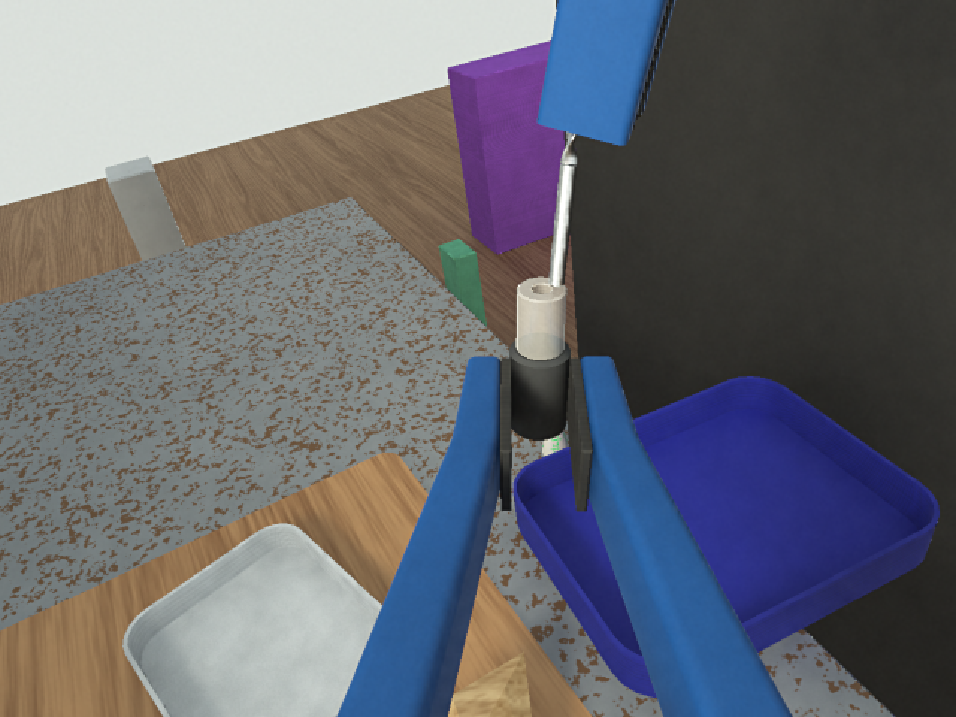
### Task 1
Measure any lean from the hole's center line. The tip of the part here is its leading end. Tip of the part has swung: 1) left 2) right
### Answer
1
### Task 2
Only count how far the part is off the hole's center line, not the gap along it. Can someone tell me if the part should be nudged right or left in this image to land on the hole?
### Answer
It should be nudged left.
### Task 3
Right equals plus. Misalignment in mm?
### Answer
2.8 mm
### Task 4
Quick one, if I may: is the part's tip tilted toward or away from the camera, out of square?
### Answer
Toward
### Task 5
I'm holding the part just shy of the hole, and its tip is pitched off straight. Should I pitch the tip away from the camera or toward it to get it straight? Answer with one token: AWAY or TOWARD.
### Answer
AWAY
